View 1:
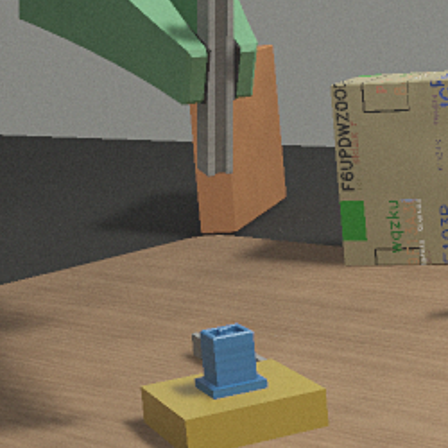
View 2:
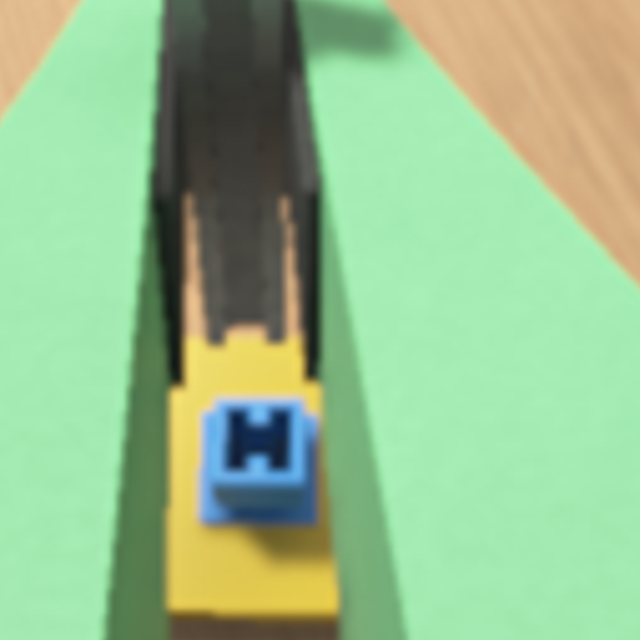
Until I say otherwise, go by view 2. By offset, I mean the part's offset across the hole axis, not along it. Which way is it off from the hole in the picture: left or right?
Left
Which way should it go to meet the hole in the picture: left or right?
Right
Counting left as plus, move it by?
-1.1 mm
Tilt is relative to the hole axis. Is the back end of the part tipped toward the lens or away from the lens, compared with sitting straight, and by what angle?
Away from the lens, 12°
